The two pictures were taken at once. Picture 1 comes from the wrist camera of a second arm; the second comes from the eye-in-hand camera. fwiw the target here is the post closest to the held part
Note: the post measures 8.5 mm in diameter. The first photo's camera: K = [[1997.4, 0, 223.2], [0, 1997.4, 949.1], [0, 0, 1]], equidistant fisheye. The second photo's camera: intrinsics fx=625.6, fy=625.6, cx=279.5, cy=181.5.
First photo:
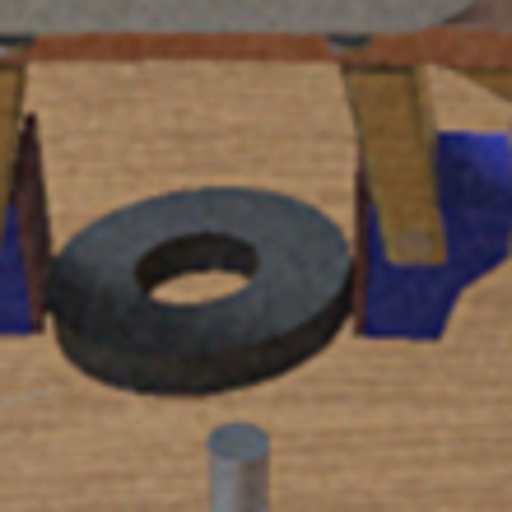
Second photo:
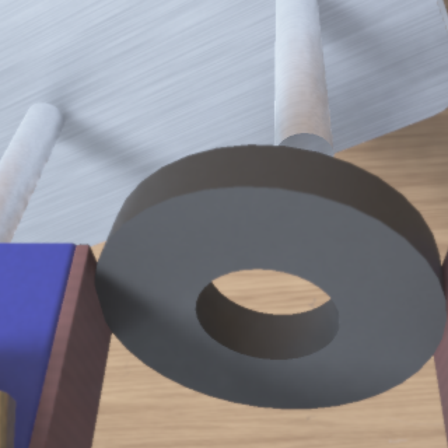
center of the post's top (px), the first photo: (238, 441)
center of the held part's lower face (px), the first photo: (203, 308)
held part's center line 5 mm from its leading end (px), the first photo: (198, 275)
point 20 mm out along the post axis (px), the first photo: (236, 316)
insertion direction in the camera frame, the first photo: [0.01, 0.60, 0.80]
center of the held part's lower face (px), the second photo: (273, 272)
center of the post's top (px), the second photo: (304, 157)
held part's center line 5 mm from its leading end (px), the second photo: (268, 307)
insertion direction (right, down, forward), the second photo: [0.00, -0.65, 0.76]
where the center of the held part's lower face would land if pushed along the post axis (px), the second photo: (274, 158)
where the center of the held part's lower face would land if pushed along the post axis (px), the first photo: (206, 441)
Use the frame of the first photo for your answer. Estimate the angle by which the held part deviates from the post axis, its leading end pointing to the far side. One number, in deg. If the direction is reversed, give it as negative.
0
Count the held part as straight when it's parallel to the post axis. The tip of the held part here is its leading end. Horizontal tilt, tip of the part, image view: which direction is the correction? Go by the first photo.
Left
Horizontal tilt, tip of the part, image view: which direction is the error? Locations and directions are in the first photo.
Right
